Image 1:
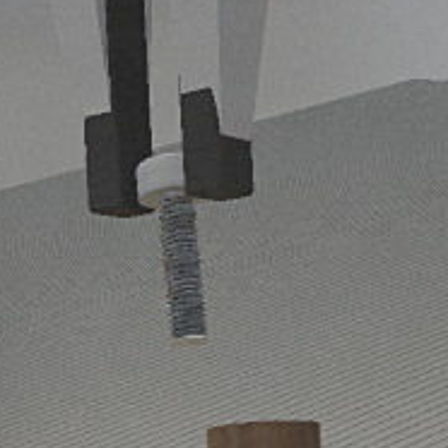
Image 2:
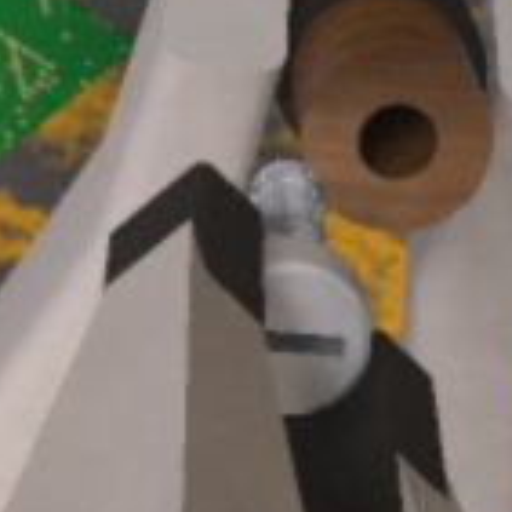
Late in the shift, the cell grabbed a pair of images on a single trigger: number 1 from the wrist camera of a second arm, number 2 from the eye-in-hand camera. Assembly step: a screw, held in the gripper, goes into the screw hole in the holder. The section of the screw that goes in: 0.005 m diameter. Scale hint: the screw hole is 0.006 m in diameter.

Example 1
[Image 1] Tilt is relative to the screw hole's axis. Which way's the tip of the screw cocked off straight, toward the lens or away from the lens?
Toward

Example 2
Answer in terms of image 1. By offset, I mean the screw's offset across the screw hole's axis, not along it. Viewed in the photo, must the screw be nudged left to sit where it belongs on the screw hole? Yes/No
No

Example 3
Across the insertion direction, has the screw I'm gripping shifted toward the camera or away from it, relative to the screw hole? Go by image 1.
It has shifted toward the camera.

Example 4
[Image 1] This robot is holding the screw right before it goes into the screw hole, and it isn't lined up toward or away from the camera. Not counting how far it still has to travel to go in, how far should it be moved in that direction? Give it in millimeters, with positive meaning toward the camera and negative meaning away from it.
-1 mm

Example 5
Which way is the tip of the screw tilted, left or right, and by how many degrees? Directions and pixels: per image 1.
Right, 2 degrees
